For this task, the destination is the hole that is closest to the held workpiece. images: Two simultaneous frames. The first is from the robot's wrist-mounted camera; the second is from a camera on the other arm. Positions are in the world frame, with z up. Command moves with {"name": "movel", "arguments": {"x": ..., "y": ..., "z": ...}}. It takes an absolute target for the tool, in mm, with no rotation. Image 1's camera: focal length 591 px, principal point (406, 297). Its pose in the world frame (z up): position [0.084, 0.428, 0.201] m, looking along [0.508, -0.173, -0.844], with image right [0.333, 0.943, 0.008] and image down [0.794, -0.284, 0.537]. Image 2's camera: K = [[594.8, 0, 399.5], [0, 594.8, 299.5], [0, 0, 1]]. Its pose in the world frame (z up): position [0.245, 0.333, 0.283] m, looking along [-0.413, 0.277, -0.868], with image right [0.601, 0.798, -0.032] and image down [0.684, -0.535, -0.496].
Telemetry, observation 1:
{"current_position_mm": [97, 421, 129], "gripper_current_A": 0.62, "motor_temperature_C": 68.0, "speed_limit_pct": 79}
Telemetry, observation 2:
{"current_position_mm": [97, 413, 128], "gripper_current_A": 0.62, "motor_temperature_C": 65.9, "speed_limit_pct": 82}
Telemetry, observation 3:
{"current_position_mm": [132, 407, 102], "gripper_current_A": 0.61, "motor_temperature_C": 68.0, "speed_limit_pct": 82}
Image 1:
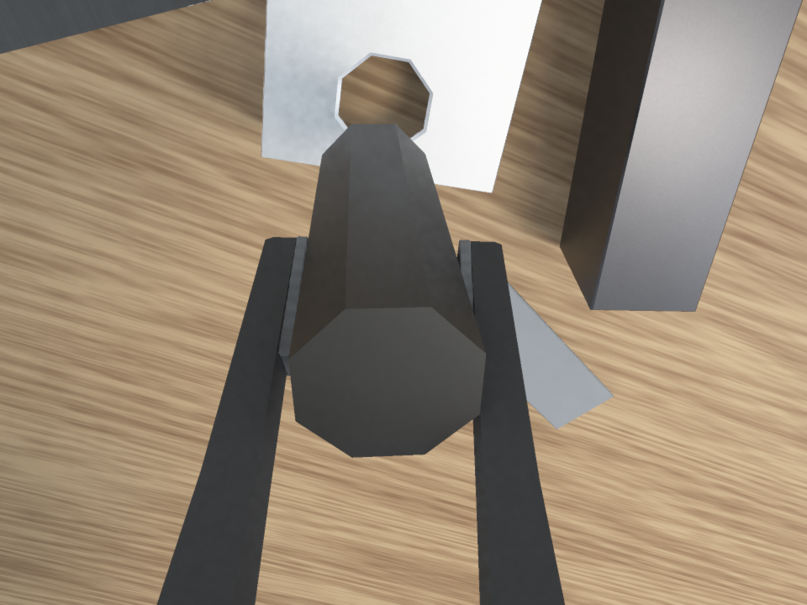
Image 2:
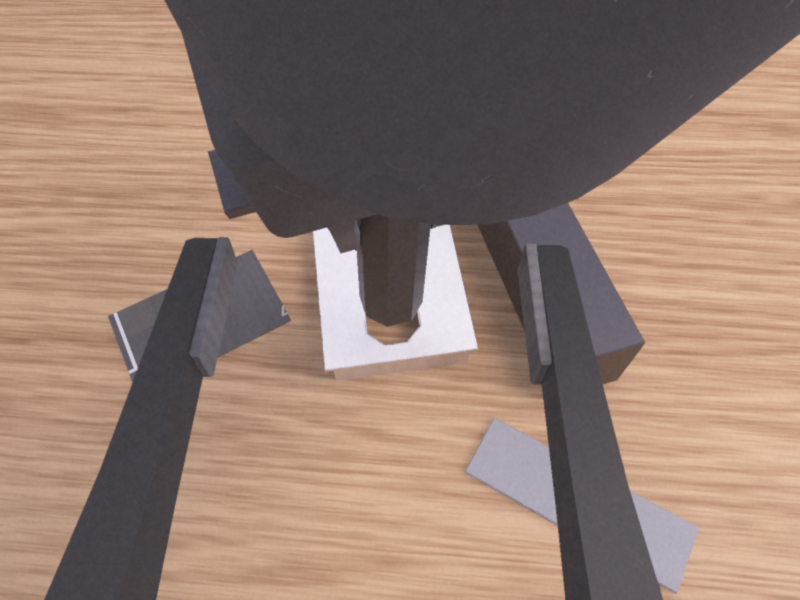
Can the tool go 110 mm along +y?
{"name": "movel", "arguments": {"x": 132, "y": 517, "z": 102}}
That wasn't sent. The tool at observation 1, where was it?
[97, 421, 129]
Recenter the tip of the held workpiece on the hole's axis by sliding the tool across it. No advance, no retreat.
{"name": "movel", "arguments": {"x": 125, "y": 411, "z": 102}}
